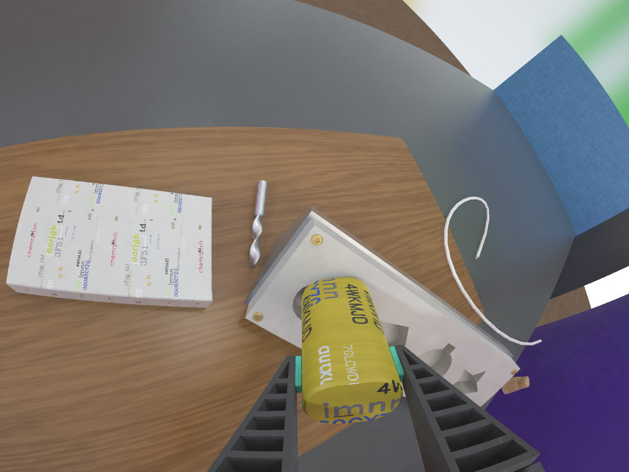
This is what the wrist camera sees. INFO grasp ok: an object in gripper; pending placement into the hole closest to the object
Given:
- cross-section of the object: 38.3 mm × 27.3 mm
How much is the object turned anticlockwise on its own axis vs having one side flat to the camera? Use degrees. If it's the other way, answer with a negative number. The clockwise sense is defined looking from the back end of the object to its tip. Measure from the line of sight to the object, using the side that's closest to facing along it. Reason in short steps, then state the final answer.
Across its tip, its midline runs from (304, 300) to (366, 295)
Square to the camera, that would run from (304, 303) to (366, 292)
So it's rolled about 6° clockwise
So: -6
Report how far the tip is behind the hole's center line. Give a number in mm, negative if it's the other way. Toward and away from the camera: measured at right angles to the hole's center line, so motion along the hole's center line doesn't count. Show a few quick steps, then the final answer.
Tip at (335, 298), hole at (324, 309)
Gap along the axis ≈ 2.0 mm
Pushed straight in, it lands at (335, 296)
Its miss has a component of 10.7 px toward the viewer
Scale that way ≈ 1.47 px/mm
Offset = 10.7 / 1.47 = 7.3 mm
So: -7.3
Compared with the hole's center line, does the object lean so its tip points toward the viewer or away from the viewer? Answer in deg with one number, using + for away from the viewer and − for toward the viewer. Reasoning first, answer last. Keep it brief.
Tip at (335, 298)
50 mm back along its center line: (346, 360)
If it were straight, that would be at (349, 356)
The difference has a component of 3.9 px away from the viewer
At about 1.69 px/mm, that's 3.9 / 1.69 = 2.3 mm
Its back end leans asin(2.3 / 50) = 3° that way, so its tip points toward the viewer
So: -3
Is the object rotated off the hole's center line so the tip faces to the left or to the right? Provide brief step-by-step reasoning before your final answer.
Tip at (335, 298)
50 mm back along its center line: (346, 360)
If it were straight, that would be at (349, 356)
The difference has a component of 3.7 px to the left
At about 2.35 px/mm, that's 3.7 / 2.35 = 1.6 mm
Its back end leans asin(1.6 / 50) = 2° that way, so its tip points to the right
So: Right
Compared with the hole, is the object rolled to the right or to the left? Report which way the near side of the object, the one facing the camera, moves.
Left
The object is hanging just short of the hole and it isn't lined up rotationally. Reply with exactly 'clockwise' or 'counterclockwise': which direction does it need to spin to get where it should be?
clockwise
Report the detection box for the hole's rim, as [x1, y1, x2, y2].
[292, 284, 354, 332]
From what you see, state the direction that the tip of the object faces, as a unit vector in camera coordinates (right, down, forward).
[-0.04, -0.37, 0.93]
